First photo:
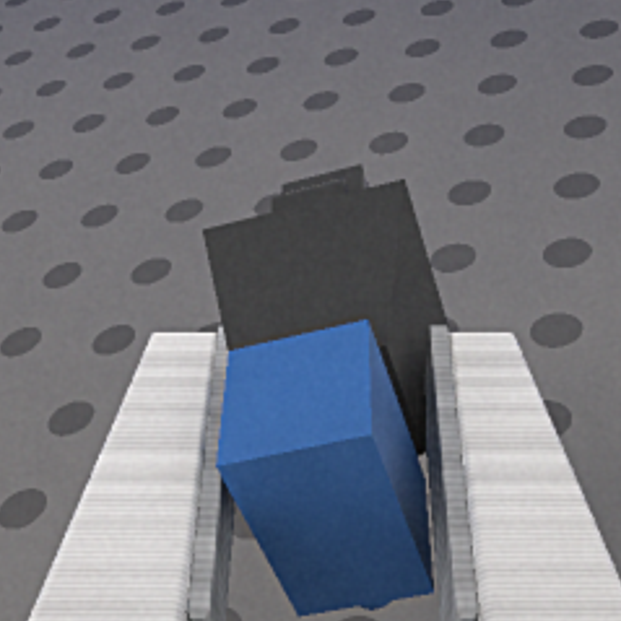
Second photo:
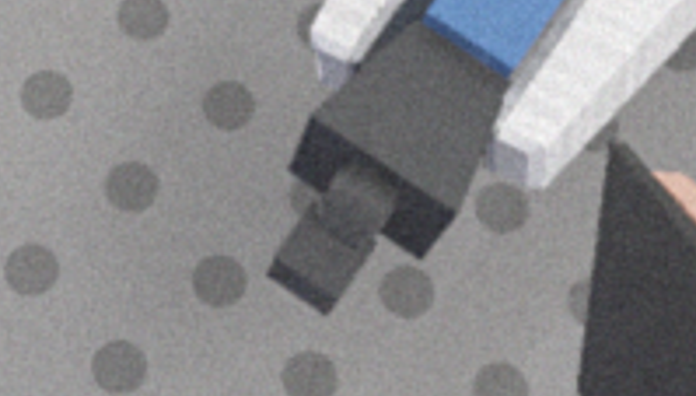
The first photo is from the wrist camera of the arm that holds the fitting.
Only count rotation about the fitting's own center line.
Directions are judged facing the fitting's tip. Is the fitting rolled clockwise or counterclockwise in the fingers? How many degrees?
Clockwise, 17 deg
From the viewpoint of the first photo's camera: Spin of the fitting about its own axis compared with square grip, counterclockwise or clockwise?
Counterclockwise
